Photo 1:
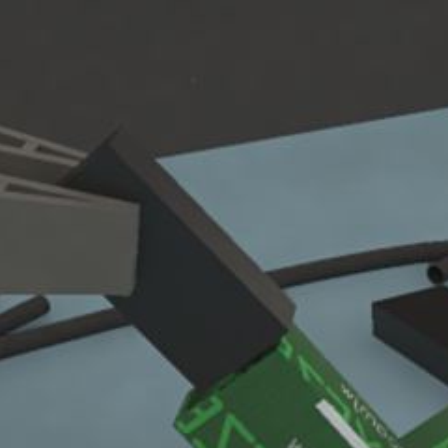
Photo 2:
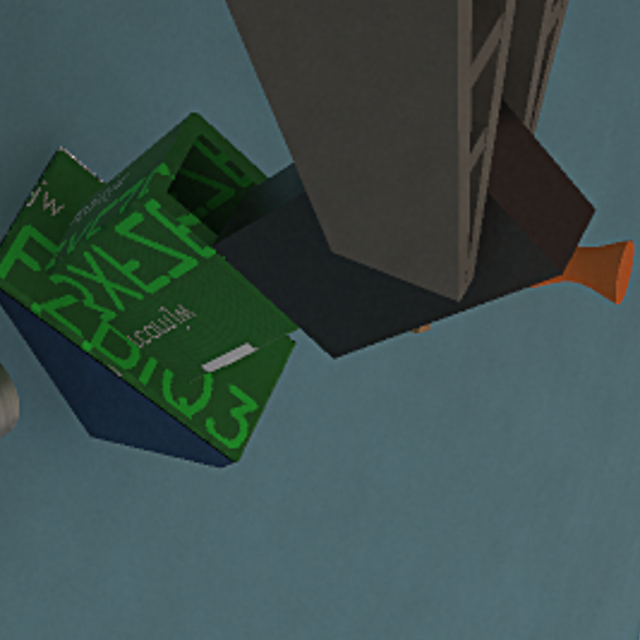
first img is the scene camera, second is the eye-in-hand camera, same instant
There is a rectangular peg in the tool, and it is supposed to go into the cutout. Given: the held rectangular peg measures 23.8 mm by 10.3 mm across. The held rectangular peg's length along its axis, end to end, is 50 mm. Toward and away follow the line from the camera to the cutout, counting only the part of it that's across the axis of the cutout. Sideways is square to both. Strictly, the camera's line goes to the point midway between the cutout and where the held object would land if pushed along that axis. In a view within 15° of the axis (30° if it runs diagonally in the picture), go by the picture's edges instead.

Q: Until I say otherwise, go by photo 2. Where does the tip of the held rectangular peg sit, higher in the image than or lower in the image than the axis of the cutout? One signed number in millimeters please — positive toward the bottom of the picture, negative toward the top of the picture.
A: 9.3
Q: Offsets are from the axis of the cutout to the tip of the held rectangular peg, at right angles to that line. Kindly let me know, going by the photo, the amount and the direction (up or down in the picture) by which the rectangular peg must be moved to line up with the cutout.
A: Up, 9.3 mm
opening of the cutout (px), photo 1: (230, 371)
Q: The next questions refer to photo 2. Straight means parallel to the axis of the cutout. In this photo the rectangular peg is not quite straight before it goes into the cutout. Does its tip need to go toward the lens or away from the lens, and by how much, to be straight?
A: Toward the lens, 3.8°
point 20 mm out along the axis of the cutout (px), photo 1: (165, 299)
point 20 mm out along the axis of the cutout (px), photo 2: (329, 171)
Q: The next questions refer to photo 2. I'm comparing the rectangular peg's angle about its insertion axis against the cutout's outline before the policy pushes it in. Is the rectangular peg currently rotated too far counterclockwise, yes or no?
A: No.
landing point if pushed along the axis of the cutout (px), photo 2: (282, 282)
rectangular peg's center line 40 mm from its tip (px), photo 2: (460, 194)
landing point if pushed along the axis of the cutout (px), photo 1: (256, 358)
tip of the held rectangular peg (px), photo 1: (249, 350)
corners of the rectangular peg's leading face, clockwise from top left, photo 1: (211, 368), (296, 305), (290, 331), (201, 394)
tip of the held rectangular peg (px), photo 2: (290, 278)
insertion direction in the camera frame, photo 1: [0.67, 0.74, 0.08]
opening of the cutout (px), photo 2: (251, 221)
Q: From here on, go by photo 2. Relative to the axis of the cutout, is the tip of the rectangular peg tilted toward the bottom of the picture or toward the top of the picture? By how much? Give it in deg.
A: up, 1.4 degrees
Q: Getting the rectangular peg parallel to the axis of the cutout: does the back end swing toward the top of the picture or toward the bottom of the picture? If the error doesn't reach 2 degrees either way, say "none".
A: none
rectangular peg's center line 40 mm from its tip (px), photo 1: (109, 208)
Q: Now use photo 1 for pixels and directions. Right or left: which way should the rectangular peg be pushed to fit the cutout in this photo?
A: It should be pushed to the left.
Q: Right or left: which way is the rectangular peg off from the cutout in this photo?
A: It's off to the right.
